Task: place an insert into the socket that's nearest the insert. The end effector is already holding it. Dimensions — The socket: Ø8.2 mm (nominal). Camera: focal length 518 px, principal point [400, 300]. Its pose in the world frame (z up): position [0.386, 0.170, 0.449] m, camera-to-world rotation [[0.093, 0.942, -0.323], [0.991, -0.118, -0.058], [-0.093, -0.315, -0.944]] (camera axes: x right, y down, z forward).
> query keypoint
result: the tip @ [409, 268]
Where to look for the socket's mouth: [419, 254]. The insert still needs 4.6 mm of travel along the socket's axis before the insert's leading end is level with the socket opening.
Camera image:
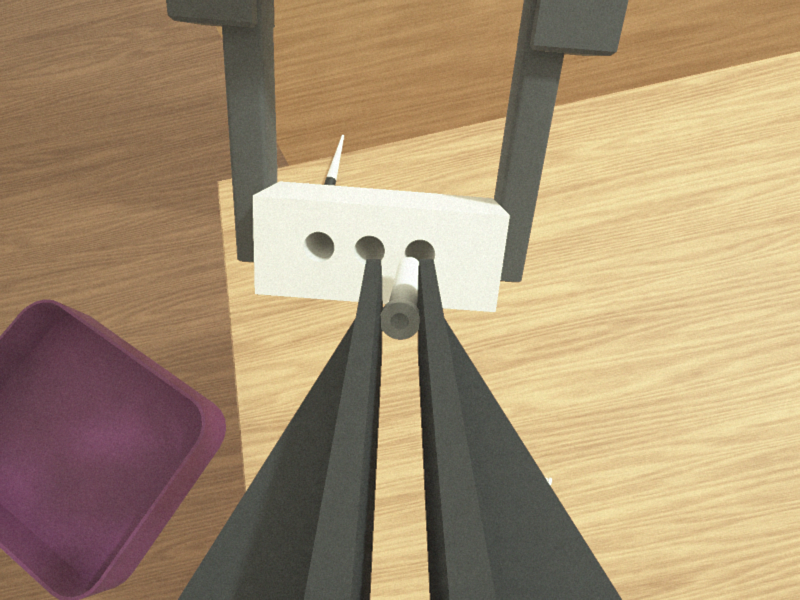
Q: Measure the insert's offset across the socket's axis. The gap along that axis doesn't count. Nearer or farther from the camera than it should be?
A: farther
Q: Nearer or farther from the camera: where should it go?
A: nearer
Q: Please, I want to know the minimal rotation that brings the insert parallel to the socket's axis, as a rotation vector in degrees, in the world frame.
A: [-3, -2, 2]
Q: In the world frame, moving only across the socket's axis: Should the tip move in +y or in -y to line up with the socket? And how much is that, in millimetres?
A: 3 mm +y
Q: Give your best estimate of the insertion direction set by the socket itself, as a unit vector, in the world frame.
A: [-0.62, 0.00, -0.78]
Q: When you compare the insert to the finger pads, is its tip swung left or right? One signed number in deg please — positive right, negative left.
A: 4.3
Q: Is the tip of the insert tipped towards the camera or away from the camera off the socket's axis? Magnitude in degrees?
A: 2.8° towards
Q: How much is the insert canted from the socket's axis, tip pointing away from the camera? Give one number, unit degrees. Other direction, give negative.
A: -2.8
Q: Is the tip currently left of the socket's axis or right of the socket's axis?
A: Left
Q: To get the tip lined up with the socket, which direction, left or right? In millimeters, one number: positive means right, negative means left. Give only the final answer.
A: 3
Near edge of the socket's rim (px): [419, 239]
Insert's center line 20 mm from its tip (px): [404, 298]
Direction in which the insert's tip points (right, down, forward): [0.08, -0.38, 0.92]
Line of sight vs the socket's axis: 14.7°
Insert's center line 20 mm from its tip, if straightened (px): [409, 293]
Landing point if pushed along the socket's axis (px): [409, 263]
